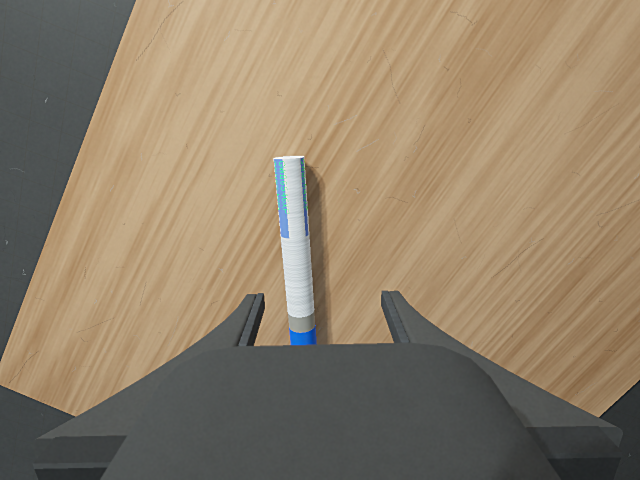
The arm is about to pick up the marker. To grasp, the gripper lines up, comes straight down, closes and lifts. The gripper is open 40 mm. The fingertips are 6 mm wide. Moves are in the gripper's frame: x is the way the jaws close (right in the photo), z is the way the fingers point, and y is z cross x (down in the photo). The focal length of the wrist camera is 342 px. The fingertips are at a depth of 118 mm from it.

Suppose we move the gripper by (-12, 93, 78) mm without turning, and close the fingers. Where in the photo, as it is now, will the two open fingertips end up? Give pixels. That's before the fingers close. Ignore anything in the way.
(274, 370) and (336, 369)

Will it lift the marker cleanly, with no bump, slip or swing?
Yes.

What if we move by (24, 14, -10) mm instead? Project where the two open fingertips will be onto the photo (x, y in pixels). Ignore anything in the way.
(335, 349) and (456, 347)

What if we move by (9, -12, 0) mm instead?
(290, 267) and (410, 264)

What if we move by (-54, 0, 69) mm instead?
(184, 240) and (258, 238)

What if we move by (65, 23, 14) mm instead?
(434, 329) and (533, 327)
